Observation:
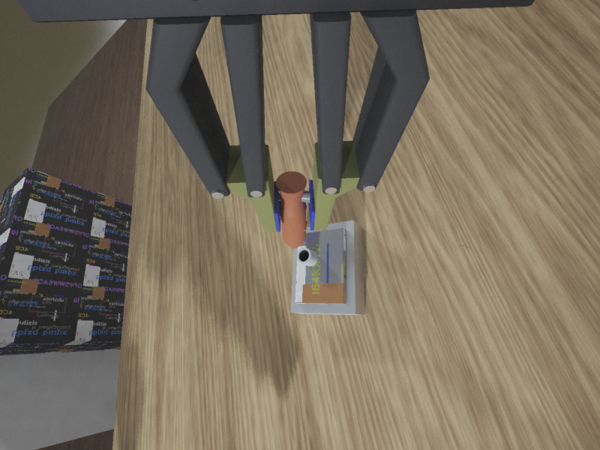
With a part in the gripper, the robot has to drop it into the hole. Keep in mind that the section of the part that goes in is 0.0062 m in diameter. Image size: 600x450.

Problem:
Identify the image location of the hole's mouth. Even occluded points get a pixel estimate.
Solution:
(303, 255)
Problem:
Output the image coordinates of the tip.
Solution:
(294, 244)
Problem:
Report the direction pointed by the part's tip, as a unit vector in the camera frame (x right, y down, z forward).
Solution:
[0.01, 0.58, 0.81]
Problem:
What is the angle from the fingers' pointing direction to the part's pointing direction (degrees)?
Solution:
8 deg
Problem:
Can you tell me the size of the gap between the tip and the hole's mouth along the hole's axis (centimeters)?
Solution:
1.01 cm
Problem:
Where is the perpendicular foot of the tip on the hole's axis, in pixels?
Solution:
(295, 252)
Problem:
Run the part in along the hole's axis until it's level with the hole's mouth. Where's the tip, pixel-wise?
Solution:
(302, 248)
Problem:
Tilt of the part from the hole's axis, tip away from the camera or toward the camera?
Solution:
Away
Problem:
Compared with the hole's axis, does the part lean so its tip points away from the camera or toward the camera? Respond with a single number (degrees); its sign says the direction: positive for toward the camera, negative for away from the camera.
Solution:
-20
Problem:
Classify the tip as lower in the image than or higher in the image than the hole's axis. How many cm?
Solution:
Higher, 0.42 cm
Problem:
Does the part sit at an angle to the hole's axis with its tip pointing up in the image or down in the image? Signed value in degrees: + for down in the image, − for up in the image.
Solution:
28
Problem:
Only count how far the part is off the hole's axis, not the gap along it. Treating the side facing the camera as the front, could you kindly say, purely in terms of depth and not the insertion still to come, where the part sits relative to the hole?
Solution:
Behind it
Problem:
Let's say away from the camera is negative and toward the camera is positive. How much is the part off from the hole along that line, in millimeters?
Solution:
-3.0 mm
